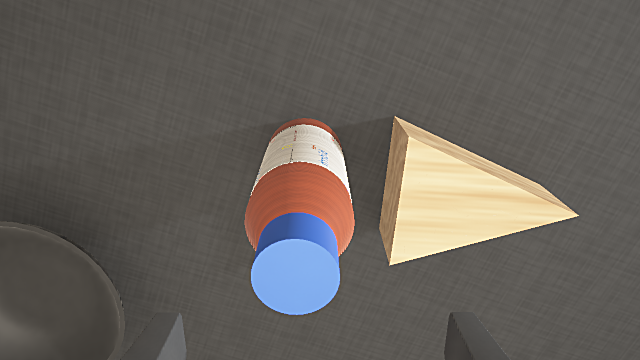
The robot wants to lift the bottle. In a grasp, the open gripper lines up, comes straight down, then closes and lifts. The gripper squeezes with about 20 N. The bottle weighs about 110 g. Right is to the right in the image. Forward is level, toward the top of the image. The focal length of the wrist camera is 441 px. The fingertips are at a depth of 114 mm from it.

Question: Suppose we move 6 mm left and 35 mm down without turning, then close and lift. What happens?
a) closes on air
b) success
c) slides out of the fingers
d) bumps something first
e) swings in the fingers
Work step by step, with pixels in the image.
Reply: Open fingertips: (195, 261) and (399, 261)
Their height above the table: 115 mm
Way in: clear.
The fingers overlap it by 9 mm from their tips.
Width at the pads: 27 mm
Once gripped, the pads press on it head-on.
Weight: about 110 g
Center of mass: (302, 191), 1 mm horizontally from the middle of where it's gripped
The pads can hold that.
Answer: b

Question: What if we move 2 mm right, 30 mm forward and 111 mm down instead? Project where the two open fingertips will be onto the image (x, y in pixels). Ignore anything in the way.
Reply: (247, 118) and (392, 119)

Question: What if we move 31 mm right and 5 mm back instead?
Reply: (304, 349) and (561, 349)
